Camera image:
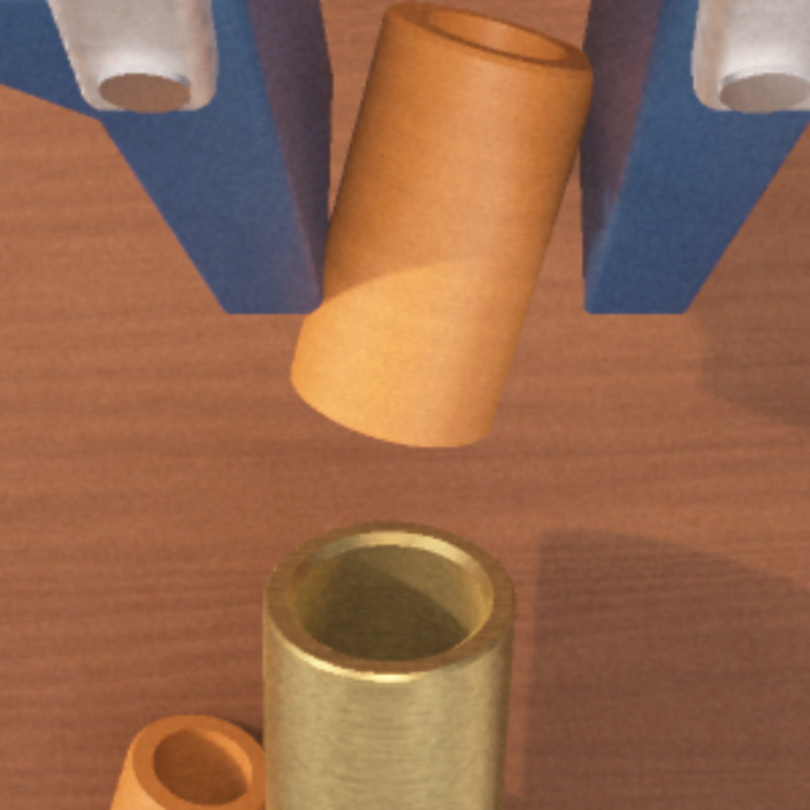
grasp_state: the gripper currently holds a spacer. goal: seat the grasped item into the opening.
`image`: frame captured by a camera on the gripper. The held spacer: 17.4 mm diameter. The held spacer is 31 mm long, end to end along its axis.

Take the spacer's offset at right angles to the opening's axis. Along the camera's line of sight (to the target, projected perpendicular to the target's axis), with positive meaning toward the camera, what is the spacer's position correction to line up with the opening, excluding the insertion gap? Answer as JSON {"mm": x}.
{"mm": -6.6}
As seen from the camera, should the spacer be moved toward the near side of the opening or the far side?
far
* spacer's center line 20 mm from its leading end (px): x=456, y=172
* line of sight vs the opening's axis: 52.8 degrees
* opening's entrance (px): x=390, y=592
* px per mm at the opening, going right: 10.6
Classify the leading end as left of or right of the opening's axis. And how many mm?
0.3 mm left
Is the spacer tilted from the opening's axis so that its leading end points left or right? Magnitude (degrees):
13.3 degrees left
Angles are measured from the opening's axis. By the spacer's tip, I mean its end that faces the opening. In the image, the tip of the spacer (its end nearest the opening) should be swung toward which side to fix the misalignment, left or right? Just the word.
right
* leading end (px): x=392, y=395
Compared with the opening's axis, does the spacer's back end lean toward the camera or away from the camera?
away
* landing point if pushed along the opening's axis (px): x=385, y=637
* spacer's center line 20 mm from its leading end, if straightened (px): x=398, y=171
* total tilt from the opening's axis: 14.3 degrees
